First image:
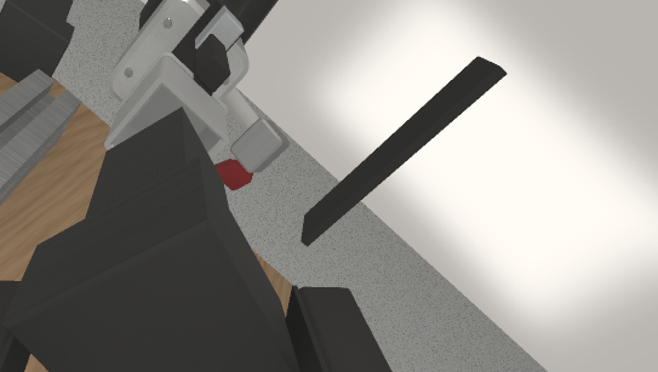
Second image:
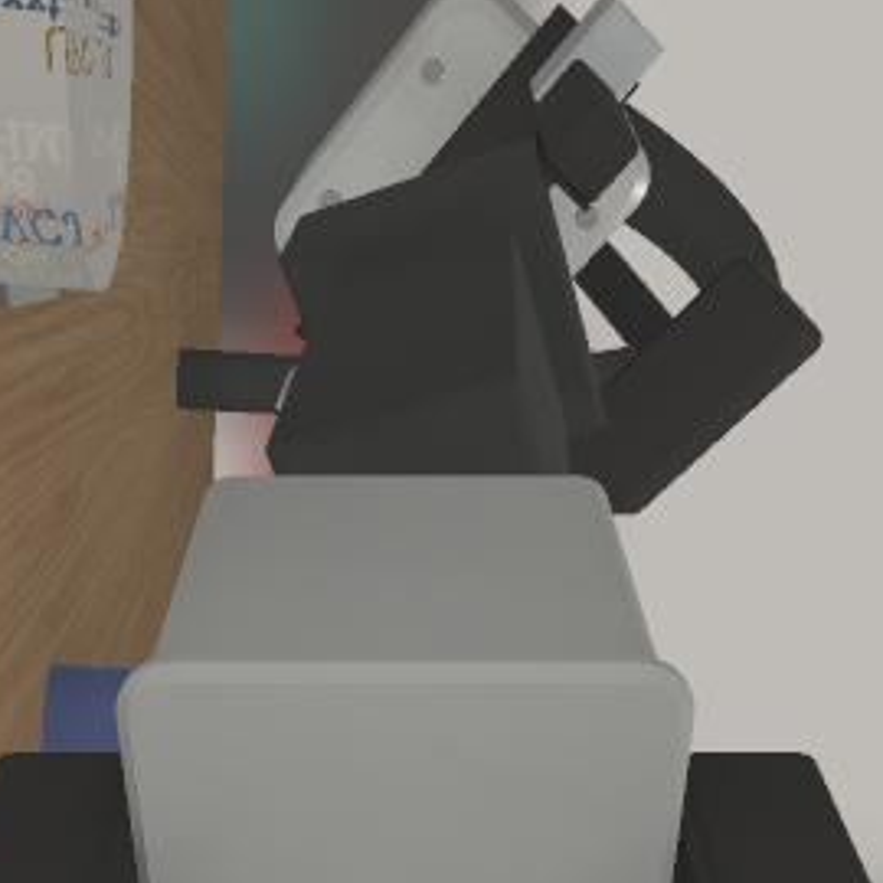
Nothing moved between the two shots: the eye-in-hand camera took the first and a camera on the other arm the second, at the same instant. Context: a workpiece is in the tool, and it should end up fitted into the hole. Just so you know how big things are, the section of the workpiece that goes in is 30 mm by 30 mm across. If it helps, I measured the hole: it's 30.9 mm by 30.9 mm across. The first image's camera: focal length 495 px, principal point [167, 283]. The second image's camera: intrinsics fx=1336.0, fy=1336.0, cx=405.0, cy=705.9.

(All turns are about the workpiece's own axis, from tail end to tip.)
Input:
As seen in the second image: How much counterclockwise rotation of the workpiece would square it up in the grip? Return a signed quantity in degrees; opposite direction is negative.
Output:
31
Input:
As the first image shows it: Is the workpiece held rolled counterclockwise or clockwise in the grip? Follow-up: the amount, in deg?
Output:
31° counterclockwise
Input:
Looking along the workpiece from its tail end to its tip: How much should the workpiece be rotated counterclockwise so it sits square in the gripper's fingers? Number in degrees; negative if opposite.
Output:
-31
